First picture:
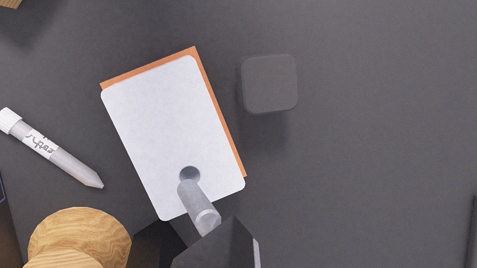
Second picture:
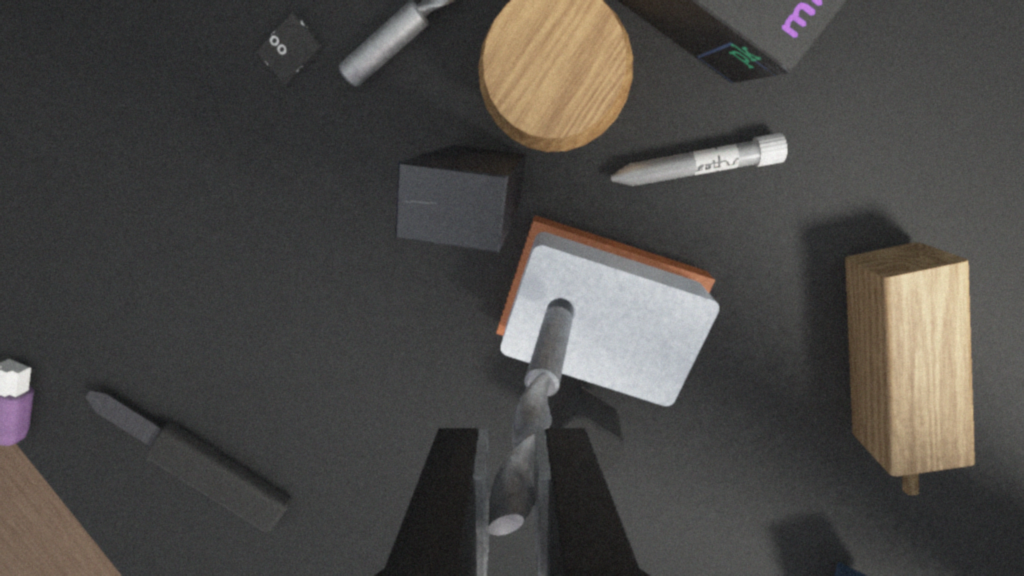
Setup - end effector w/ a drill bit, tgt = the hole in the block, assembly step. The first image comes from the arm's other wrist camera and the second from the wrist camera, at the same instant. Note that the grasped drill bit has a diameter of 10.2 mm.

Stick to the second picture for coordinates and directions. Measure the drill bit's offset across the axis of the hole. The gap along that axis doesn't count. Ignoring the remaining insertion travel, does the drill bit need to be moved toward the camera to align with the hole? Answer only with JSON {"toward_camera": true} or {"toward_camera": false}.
{"toward_camera": false}
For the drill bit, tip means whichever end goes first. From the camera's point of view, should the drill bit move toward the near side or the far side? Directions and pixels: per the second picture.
Toward the far side.
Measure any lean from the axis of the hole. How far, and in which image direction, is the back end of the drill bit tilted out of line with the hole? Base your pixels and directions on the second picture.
7° to the left
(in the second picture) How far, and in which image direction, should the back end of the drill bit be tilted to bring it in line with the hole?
7° to the right
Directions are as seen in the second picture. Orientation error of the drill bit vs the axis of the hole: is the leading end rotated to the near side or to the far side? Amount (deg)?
Near side, 9°
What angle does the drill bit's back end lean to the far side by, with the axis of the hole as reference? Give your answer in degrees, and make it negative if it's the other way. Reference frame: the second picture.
9
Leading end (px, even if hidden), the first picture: (187, 188)
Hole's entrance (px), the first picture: (189, 176)
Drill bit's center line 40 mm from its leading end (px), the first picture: (210, 224)
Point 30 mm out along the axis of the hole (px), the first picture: (191, 199)
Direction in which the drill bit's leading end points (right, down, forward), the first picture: [-0.33, -0.21, 0.92]
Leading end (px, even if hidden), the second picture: (558, 317)
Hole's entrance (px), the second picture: (560, 311)
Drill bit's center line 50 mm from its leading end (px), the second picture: (534, 412)
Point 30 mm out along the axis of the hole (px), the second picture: (560, 346)
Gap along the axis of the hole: 12 mm
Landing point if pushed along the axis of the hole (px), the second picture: (558, 305)
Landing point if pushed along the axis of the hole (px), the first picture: (186, 180)
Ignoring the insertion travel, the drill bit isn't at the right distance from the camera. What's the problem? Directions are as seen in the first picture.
It's too far from the camera.
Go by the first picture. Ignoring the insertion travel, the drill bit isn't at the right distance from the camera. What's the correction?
Bring it closer to the camera.
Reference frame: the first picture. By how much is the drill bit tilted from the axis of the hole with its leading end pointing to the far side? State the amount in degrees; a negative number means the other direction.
0
